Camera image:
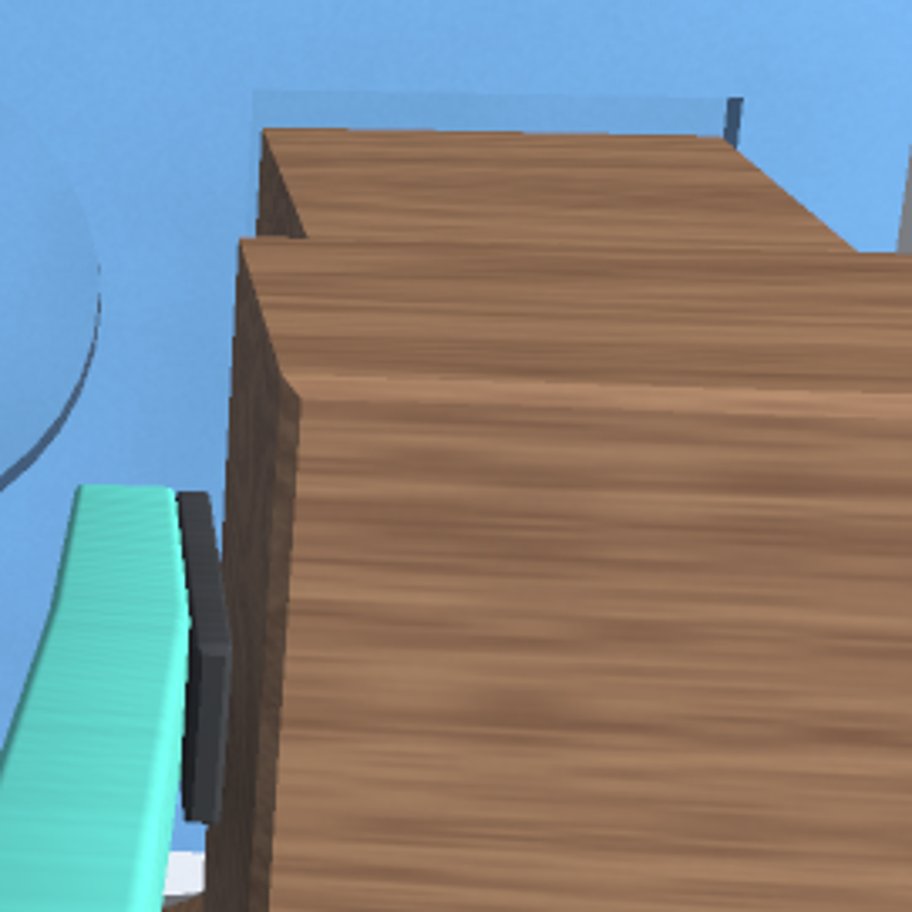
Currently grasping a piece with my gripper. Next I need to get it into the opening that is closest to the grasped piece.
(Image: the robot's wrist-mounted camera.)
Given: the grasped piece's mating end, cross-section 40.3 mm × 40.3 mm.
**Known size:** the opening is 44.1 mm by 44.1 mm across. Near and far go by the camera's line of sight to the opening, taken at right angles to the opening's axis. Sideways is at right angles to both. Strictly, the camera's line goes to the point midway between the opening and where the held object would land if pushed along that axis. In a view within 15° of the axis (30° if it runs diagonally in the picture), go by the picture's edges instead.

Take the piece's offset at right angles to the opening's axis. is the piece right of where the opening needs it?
no
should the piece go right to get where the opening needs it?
yes
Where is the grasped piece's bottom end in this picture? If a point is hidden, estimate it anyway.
(467, 336)
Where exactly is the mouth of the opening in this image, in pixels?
(475, 318)
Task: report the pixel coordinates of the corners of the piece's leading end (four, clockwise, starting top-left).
(272, 136), (701, 144), (656, 530), (250, 514)
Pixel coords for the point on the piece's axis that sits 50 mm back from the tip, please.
(600, 571)
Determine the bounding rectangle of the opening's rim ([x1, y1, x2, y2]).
[229, 89, 743, 538]
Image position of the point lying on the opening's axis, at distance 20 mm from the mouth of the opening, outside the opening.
(520, 394)
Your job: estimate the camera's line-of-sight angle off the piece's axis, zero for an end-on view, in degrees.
22°
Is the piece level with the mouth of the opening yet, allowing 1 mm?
No
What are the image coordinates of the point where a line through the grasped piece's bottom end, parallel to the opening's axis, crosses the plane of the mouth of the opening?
(458, 320)
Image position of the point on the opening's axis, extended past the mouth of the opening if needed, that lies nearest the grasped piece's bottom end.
(485, 334)
